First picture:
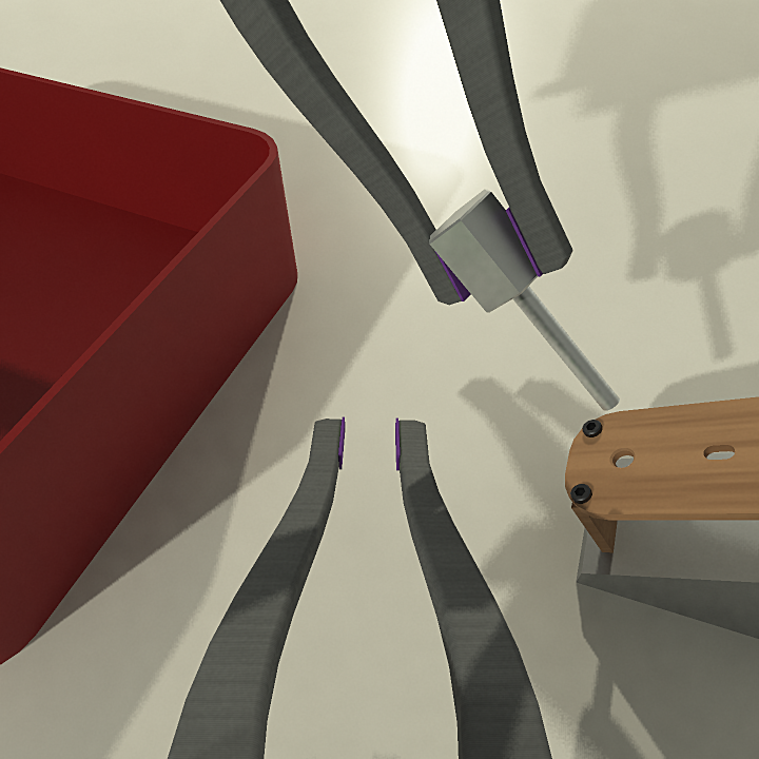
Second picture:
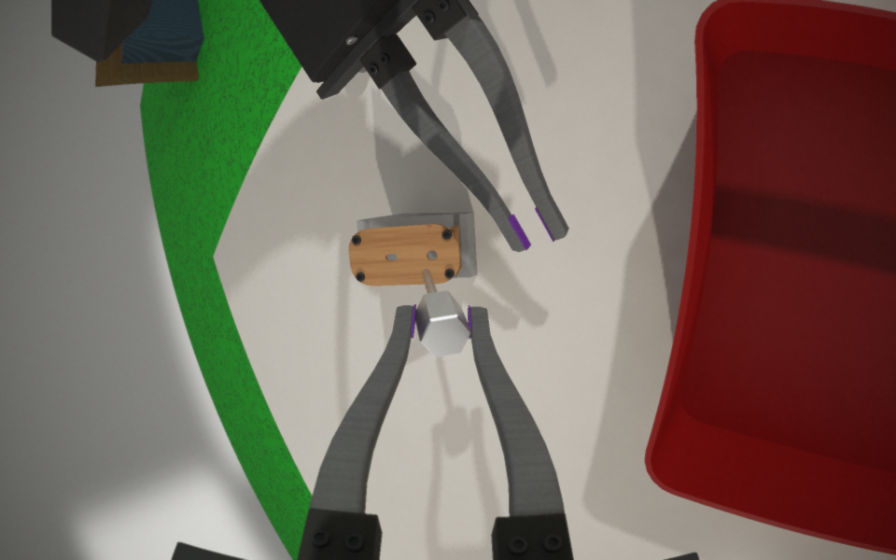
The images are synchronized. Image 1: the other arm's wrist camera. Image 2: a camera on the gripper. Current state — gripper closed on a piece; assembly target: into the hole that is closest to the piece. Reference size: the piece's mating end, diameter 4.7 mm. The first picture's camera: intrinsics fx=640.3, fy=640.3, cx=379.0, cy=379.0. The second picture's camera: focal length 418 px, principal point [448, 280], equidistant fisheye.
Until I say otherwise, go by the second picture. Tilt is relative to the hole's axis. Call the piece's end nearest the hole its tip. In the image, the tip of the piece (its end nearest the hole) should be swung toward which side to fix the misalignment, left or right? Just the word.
right

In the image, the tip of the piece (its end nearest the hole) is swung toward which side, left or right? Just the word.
left

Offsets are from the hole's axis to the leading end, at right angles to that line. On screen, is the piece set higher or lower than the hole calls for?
lower

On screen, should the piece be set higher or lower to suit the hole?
higher

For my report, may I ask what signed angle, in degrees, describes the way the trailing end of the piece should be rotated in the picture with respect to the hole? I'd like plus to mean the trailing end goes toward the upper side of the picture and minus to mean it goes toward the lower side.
+11°

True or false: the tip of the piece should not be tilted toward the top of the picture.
True
